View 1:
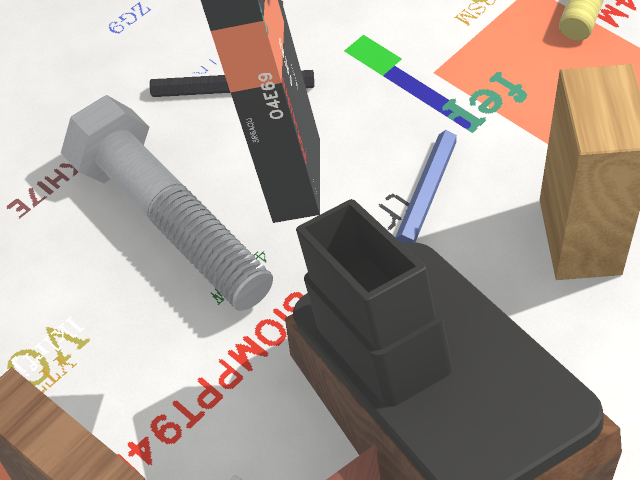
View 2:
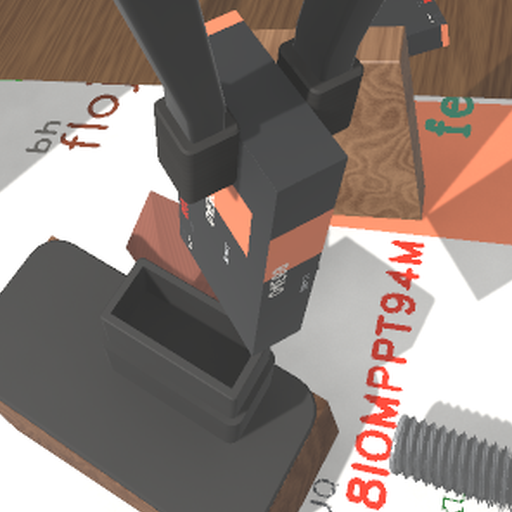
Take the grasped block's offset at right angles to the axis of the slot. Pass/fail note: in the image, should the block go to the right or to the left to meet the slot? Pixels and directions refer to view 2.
To the left
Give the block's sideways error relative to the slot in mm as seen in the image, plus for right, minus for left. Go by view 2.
+14.5 mm
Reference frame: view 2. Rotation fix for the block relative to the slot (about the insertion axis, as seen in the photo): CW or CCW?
CCW
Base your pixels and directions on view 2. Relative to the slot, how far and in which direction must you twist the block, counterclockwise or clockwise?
Twist it 29° counterclockwise.
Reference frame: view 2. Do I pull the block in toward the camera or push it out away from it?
Pull it in toward the camera, 2.9 mm.
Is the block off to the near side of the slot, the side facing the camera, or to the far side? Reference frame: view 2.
far
